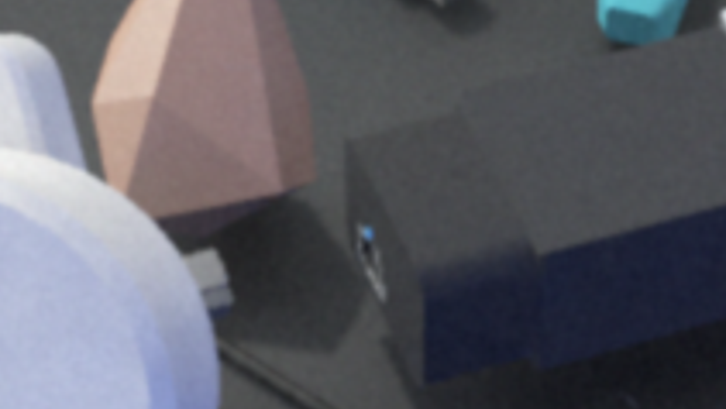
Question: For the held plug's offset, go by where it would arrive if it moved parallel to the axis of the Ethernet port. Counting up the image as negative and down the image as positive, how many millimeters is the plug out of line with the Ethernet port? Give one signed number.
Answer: -4 mm

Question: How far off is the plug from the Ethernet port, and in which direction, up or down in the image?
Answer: 4 mm up

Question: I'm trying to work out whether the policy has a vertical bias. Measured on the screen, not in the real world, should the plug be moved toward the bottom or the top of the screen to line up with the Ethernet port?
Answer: Bottom
